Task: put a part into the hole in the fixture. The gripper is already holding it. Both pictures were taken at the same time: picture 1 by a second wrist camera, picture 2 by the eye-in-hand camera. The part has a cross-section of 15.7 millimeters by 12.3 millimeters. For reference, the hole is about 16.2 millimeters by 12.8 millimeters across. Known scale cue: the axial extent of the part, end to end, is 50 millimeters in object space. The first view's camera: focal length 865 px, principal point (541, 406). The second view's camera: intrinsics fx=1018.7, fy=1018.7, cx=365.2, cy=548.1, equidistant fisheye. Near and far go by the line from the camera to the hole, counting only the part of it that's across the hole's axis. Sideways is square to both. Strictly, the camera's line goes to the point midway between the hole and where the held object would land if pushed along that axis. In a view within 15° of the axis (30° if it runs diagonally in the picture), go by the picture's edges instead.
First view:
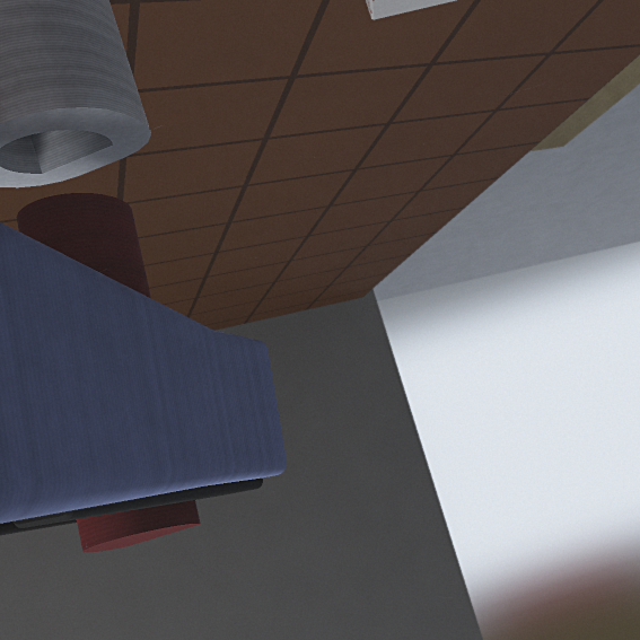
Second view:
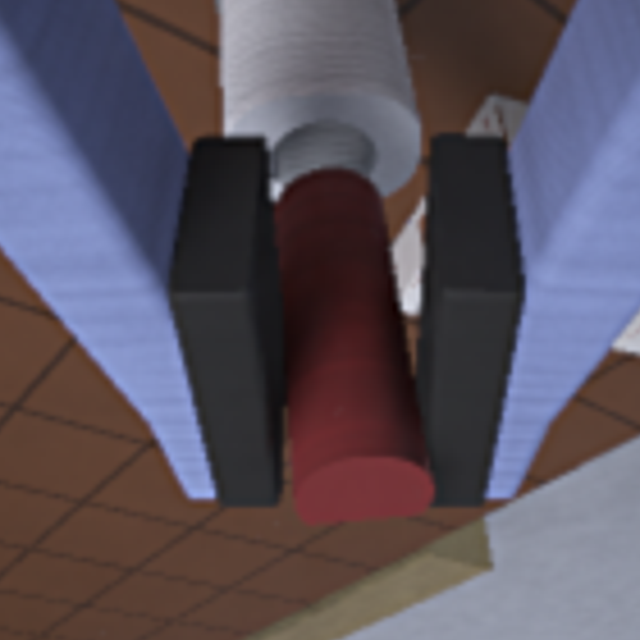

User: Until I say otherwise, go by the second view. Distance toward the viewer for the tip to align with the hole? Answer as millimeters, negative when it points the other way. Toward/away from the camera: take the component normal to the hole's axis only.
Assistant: 0.1
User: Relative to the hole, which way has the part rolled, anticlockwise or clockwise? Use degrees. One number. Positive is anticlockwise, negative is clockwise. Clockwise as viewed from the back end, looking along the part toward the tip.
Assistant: 2.2
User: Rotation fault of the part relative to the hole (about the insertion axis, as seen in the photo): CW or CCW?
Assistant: CCW
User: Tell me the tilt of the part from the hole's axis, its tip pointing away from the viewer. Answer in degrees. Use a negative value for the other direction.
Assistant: 8.5
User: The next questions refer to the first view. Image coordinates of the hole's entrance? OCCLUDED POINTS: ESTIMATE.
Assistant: (55, 152)
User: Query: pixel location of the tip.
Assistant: (76, 216)
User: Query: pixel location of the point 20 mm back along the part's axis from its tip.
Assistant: (102, 341)
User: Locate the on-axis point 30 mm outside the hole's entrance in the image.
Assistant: (115, 342)
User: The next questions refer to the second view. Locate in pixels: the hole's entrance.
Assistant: (323, 160)
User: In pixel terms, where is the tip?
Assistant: (328, 210)
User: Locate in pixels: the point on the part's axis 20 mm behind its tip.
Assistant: (340, 307)
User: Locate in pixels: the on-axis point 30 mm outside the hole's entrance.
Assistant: (341, 321)
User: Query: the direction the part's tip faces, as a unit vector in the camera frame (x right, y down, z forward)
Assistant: [-0.10, -0.85, 0.52]
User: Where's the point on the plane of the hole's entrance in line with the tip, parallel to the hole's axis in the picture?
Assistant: (323, 161)
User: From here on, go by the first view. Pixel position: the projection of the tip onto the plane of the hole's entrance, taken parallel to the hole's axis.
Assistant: (56, 152)
